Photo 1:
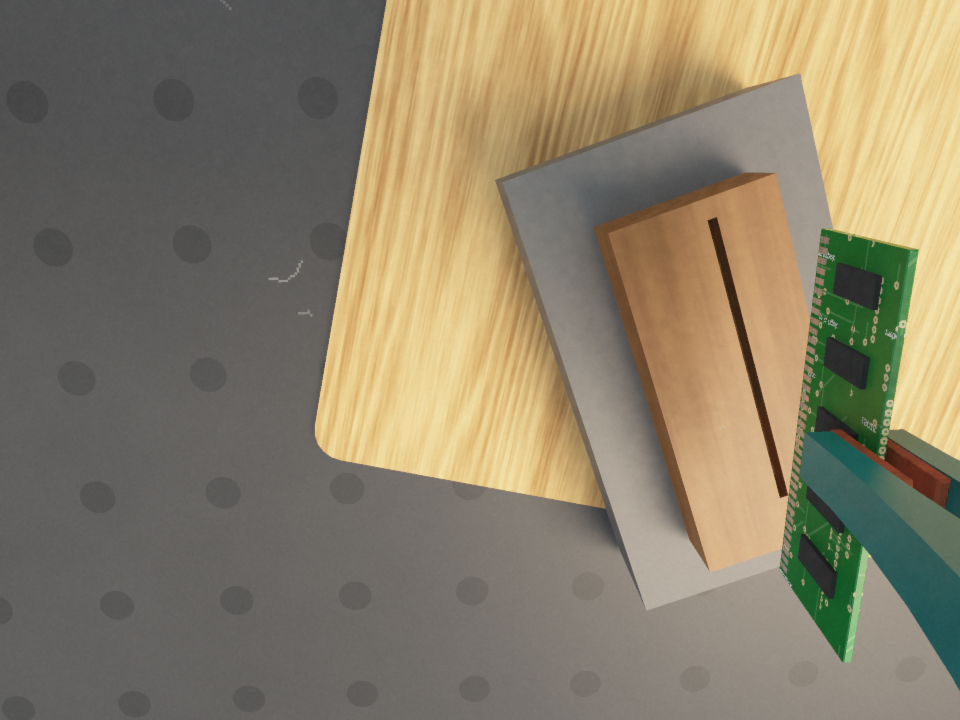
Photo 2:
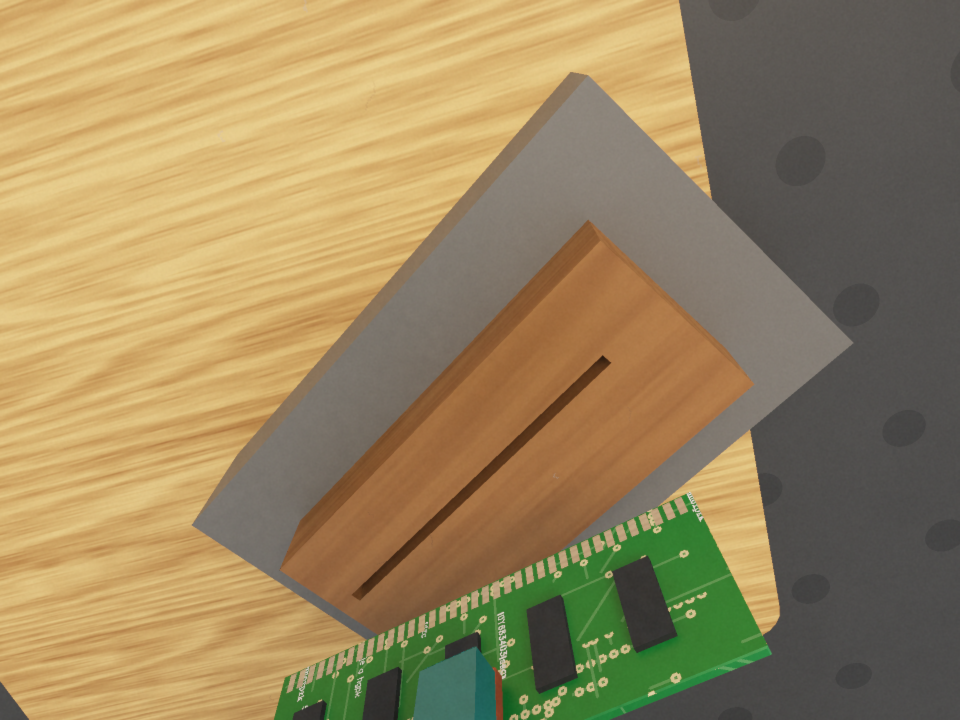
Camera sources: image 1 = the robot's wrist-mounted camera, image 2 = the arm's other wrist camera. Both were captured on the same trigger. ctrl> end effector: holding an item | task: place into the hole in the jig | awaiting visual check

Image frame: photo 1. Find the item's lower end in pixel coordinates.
(802, 411)
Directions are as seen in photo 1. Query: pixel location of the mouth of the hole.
(750, 365)
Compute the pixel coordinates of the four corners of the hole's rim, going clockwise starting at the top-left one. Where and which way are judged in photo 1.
(708, 224), (717, 220), (787, 492), (779, 495)
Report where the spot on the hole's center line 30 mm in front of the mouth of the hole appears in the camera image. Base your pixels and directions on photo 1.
(808, 404)
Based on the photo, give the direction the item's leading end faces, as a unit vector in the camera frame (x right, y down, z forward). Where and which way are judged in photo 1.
[0.01, -0.29, 0.96]
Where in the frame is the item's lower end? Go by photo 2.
(477, 592)
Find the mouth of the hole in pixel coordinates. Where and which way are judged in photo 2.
(471, 488)
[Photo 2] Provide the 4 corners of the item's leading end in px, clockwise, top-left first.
(292, 673), (680, 495), (684, 502), (298, 678)
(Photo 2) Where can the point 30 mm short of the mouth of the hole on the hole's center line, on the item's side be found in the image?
(465, 591)
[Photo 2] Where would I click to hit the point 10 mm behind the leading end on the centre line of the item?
(479, 640)
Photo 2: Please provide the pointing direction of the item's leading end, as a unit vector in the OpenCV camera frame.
[-0.03, -0.43, 0.90]
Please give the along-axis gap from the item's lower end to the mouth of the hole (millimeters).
30.0
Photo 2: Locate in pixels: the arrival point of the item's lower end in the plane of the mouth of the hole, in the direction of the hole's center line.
(480, 489)
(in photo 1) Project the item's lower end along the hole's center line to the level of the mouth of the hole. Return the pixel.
(744, 371)
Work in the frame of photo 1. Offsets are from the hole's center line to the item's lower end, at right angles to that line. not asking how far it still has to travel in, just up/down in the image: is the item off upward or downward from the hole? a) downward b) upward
a
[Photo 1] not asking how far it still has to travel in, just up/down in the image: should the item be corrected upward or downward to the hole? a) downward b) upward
b
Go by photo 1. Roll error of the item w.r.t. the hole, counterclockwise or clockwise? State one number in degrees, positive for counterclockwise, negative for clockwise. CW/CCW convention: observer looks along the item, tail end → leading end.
-19
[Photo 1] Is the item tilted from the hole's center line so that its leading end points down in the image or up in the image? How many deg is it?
1° up
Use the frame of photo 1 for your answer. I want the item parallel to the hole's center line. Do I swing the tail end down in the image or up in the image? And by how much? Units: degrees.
1° up
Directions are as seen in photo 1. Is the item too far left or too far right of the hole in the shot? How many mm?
Left, 1.2 mm
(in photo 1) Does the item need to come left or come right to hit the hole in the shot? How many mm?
Right, 1.2 mm
